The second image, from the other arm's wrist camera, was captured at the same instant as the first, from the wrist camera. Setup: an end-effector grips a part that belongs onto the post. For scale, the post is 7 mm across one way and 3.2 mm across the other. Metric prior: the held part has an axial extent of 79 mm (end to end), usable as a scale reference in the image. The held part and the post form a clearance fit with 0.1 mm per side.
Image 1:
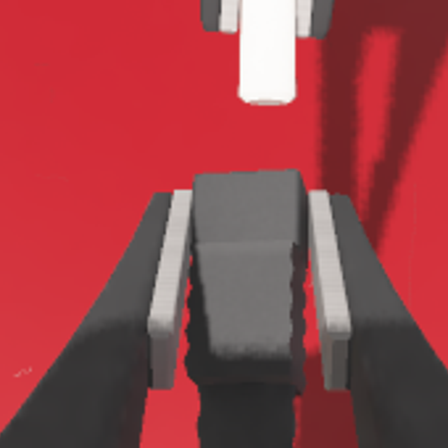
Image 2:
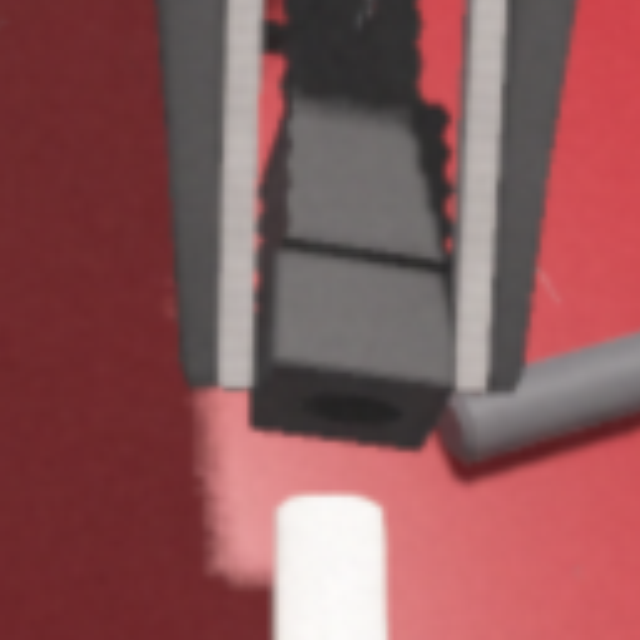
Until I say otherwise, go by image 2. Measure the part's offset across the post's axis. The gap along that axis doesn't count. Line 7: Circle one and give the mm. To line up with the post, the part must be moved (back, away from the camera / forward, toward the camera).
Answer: Forward, toward the camera, 3 mm
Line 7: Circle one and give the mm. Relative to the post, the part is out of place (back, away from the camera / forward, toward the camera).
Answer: Back, away from the camera, 3 mm
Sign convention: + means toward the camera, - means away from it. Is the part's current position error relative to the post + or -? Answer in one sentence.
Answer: The error is -.
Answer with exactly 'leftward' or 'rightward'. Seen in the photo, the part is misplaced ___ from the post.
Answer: rightward
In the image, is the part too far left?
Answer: No
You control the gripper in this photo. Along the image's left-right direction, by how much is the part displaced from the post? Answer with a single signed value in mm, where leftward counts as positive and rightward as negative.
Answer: -1 mm
